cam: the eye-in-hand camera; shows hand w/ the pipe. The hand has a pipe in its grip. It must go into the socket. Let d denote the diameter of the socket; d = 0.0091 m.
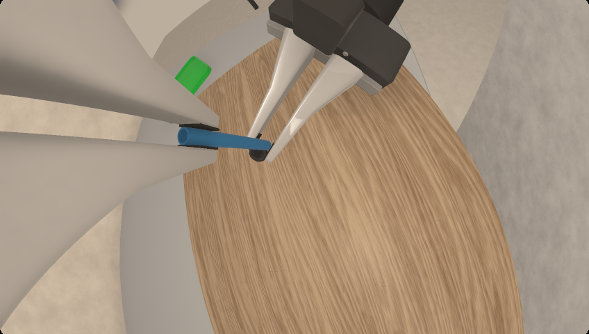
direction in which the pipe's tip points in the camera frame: [0.29, -0.04, 0.96]
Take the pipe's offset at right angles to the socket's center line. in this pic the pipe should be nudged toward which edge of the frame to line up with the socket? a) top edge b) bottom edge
b
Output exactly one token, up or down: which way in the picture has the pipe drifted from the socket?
up
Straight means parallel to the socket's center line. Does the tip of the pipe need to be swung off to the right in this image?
No.
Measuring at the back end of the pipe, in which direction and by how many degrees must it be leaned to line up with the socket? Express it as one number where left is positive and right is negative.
-20°
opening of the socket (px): x=256, y=152
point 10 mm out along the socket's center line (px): x=254, y=152
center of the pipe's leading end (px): x=266, y=145
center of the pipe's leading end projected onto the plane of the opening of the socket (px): x=266, y=145
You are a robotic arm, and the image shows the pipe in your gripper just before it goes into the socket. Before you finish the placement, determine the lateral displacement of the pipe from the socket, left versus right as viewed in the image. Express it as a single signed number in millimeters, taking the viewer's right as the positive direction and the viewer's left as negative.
+8 mm
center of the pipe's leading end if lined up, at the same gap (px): x=256, y=152
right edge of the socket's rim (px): x=262, y=152
